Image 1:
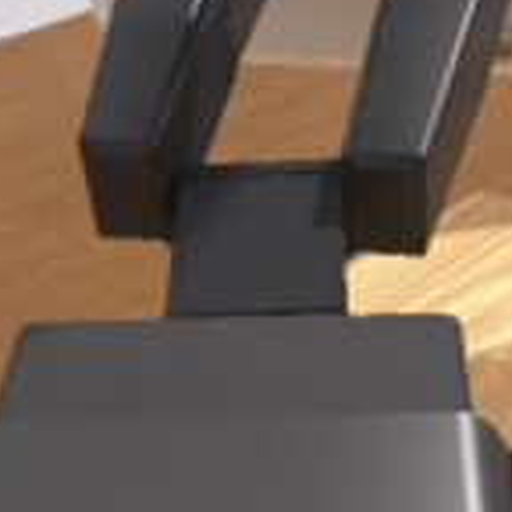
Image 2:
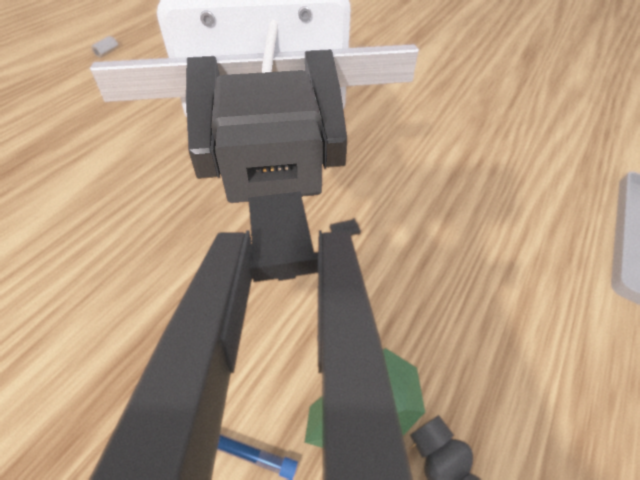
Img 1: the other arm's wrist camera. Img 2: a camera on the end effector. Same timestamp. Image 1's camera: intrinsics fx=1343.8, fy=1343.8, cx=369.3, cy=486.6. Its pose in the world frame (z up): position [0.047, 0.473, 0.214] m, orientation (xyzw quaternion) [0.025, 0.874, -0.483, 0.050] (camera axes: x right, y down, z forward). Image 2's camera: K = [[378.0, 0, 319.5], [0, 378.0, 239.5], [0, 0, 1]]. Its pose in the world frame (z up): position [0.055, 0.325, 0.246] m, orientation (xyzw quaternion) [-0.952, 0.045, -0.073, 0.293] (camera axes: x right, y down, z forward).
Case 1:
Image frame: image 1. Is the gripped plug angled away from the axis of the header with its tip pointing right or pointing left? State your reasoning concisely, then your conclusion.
Tip at [259, 339]
20 mm back along its center line: [262, 203]
If it were straight, that would be at [271, 201]
The difference has a component of 9.0 px left
At about 12.18 px/mm, that's 9.0 / 12.18 = 0.7 mm
Its back end leans asin(0.7 / 20) = 2° that way, so its tip points right
Answer: Right
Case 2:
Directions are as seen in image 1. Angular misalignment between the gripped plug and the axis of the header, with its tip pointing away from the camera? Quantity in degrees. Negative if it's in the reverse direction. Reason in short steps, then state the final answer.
Tip at [259, 339]
20 mm back along its center line: [262, 203]
If it were straight, that would be at [271, 201]
The difference has a component of 2.7 px away from the camera
At about 10.83 px/mm, that's 2.7 / 10.83 = 0.2 mm
Its back end leans asin(0.2 / 20) = 1° that way, so its tip points towards the camera
Answer: -1
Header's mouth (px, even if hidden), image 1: [250, 438]
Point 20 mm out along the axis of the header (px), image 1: [264, 274]
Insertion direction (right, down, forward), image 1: [0.01, 0.65, -0.76]
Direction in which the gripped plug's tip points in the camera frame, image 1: [0.05, 0.65, -0.76]
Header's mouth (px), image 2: [272, 173]
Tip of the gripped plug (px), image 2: [275, 200]
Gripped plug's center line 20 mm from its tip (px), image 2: [284, 261]
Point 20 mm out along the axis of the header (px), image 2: [277, 225]
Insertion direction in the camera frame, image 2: [-0.14, -0.73, 0.67]
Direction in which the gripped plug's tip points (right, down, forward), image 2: [-0.18, -0.73, 0.66]
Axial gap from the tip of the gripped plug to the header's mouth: 11.2 mm
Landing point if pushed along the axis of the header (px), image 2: [272, 173]
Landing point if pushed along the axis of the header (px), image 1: [250, 438]
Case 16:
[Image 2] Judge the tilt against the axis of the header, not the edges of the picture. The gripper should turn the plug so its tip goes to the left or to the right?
So the tip goes to the right.
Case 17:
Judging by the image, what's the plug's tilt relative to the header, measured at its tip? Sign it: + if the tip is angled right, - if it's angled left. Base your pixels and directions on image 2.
-2°
